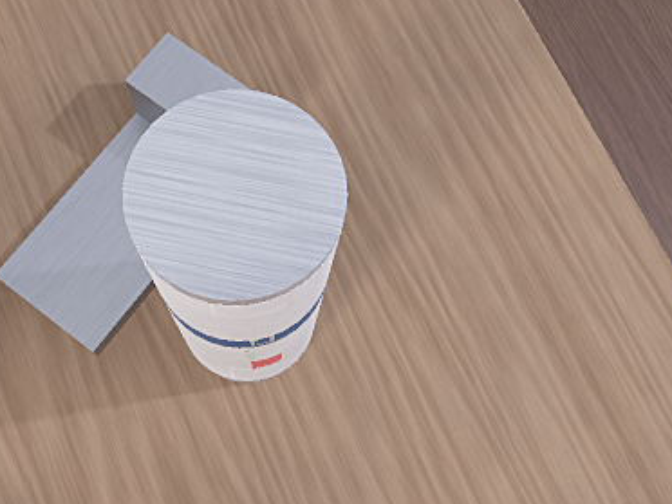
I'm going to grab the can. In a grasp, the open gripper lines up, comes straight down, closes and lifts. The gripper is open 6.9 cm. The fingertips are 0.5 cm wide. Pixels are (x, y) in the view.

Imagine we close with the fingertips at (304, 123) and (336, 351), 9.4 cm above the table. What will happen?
It slips out as the fingers close.
